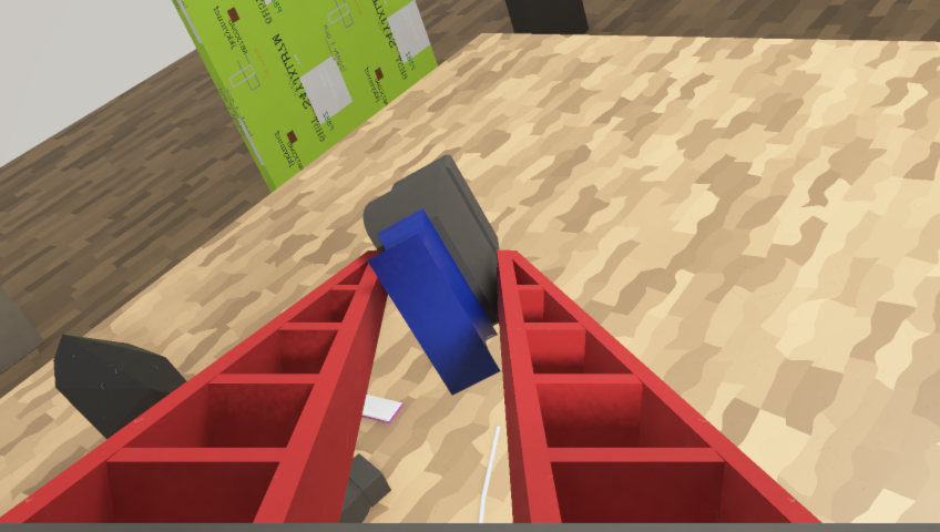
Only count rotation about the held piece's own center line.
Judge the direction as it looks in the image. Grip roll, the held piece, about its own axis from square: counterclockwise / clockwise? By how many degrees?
counterclockwise, 29°
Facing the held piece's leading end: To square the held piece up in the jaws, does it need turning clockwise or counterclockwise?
counterclockwise
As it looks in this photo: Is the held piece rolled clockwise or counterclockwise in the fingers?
counterclockwise
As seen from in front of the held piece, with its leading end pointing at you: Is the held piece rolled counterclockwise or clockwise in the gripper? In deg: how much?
clockwise, 29°
